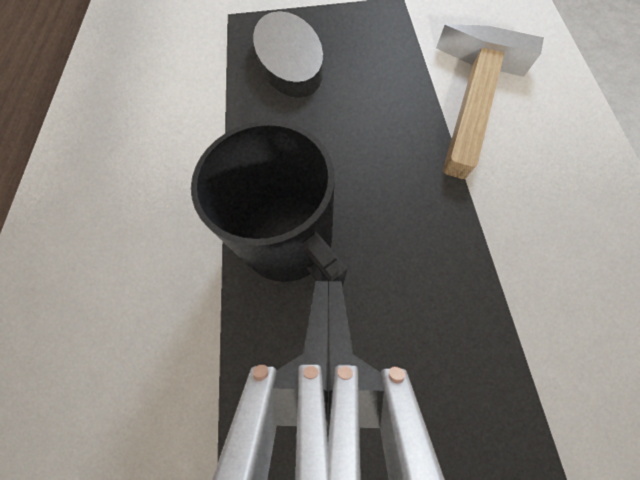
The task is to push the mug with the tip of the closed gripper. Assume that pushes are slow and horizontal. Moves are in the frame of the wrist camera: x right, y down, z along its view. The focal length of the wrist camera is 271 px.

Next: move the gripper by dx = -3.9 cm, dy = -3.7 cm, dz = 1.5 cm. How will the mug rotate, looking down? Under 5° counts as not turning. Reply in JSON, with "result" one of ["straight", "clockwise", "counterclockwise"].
{"result": "clockwise"}
